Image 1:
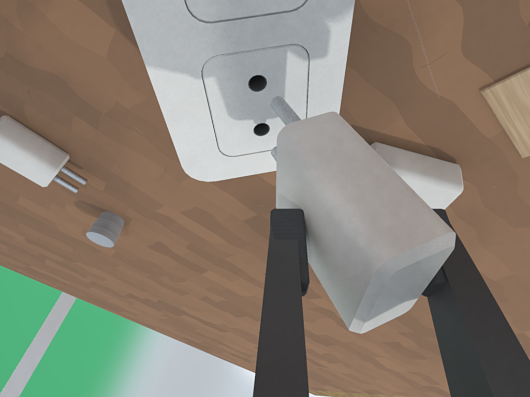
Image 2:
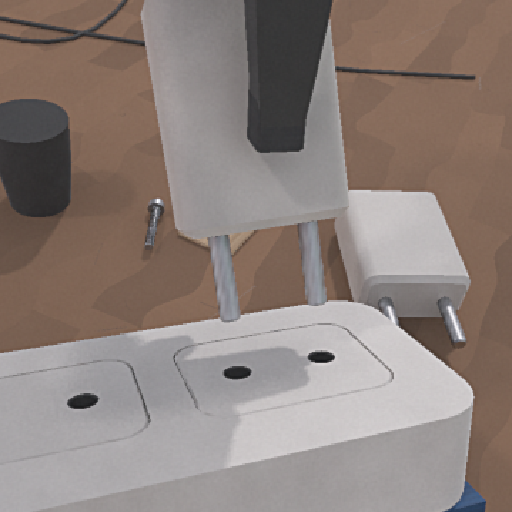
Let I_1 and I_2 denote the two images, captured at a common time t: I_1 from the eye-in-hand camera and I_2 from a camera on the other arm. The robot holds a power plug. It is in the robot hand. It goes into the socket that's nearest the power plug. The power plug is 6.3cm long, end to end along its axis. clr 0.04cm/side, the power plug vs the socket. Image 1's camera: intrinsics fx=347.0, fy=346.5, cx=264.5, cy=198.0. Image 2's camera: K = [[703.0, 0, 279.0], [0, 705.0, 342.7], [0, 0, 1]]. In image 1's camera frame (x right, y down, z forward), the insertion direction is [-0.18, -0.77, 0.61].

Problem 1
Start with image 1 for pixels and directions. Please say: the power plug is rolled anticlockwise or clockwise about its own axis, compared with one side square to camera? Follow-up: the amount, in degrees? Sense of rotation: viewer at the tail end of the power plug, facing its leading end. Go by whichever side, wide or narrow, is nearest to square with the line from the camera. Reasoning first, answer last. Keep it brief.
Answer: Across its leading end, its midline runs from (270, 129) to (282, 125)
Square to the camera, that would run from (271, 131) to (281, 123)
So it's rolled about 29° clockwise
Final answer: Clockwise, 29°
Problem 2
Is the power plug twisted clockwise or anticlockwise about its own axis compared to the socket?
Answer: Clockwise
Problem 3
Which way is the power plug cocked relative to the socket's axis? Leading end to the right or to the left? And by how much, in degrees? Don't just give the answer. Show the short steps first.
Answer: Leading end at (276, 127)
50 mm back along its center line: (366, 248)
If it were straight, that would be at (319, 266)
The difference has a component of 51.0 px to the right
At about 4.35 px/mm, that's 51.0 / 4.35 = 11.7 mm
Its tail end leans asin(11.7 / 50) = 14° that way, so its leading end points to the left
Final answer: Left, 14°
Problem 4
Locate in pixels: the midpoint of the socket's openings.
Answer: (259, 108)
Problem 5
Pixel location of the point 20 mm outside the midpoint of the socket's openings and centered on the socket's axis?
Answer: (271, 148)
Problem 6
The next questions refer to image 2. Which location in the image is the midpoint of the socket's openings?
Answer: (280, 364)
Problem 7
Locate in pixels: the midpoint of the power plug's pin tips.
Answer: (274, 312)
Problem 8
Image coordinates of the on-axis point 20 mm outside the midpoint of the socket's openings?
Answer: (277, 276)
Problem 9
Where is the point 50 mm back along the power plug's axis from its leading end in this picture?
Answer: (240, 61)
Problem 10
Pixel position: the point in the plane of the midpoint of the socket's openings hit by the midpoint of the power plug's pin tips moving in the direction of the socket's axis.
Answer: (275, 357)
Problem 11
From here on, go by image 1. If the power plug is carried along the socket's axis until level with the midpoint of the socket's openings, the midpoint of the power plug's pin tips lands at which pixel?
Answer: (269, 107)
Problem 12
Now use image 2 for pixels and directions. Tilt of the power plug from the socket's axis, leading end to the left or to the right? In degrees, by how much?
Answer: Right, 6°
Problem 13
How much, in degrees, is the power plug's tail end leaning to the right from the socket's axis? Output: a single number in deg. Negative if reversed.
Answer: -6
